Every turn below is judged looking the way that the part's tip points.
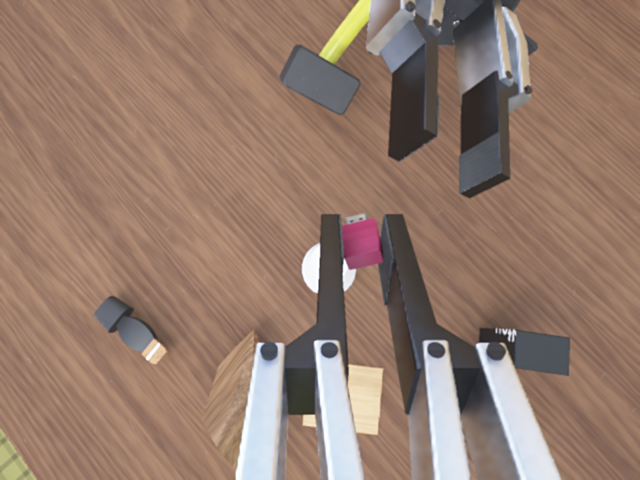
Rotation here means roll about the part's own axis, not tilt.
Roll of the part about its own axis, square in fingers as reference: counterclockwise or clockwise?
counterclockwise
